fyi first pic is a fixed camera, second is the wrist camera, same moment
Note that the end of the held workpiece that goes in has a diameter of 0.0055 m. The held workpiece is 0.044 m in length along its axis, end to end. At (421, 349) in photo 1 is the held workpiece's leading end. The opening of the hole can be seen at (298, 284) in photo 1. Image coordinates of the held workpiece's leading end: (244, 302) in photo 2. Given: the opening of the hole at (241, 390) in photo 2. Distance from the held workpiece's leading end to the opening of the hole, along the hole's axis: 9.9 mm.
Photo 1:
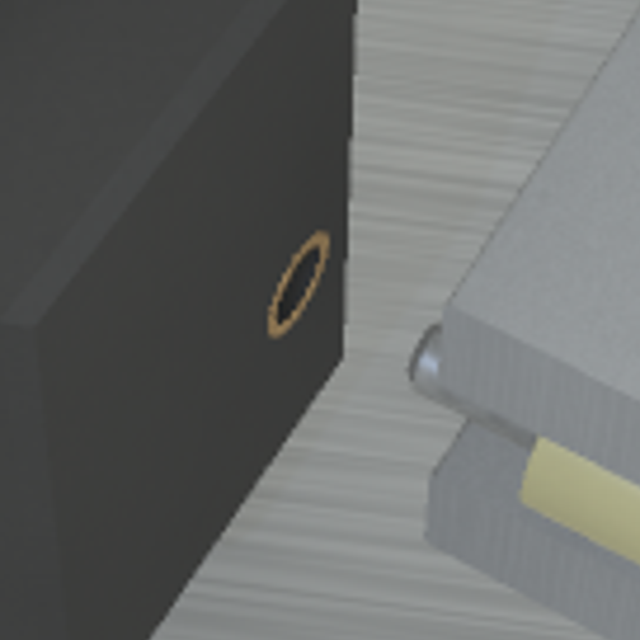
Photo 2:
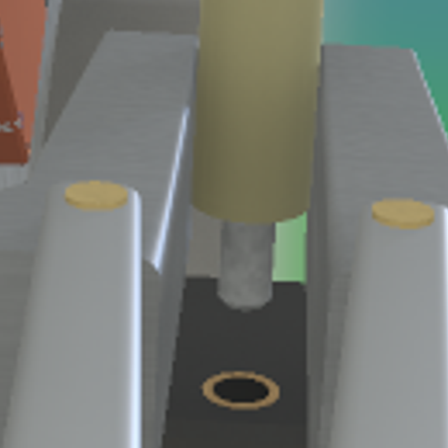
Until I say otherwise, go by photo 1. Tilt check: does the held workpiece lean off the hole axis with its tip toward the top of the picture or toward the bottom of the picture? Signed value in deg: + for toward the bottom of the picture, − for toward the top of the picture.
0.0
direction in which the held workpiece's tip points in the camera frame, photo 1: [-0.87, -0.40, 0.29]
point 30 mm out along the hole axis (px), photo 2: (257, 114)
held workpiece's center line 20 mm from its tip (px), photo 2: (255, 115)
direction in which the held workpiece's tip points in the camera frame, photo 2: [-0.06, 0.96, 0.26]
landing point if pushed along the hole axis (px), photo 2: (238, 390)
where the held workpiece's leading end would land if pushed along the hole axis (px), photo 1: (298, 286)
